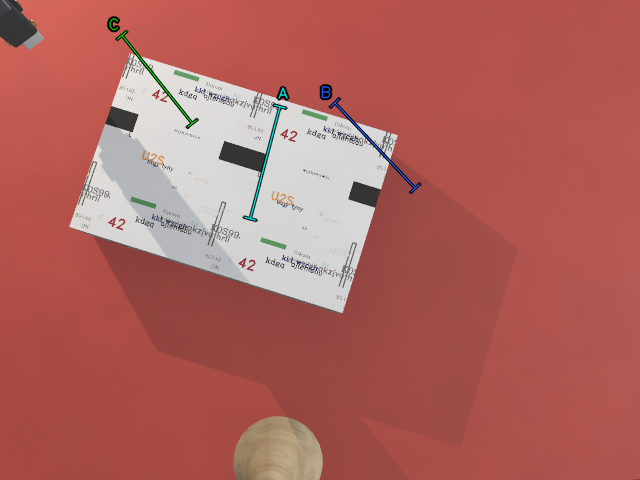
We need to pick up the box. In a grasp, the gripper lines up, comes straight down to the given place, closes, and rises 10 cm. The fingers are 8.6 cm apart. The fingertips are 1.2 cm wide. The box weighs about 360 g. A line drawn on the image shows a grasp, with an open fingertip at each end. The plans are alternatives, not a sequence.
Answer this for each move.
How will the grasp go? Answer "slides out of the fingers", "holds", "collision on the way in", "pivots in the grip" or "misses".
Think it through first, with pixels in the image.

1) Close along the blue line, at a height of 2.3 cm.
Open fingertips: (334, 102) and (415, 188)
Way in: clear.
The fingers overlap it by 3.5 cm from their tips.
They meet a corner or a slope.
That's too steep for friction to hold.
Answer: slides out of the fingers

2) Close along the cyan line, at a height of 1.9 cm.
Open fingertips: (250, 218) and (279, 106)
Way in: a finger hits the box at (253, 213).
Answer: collision on the way in
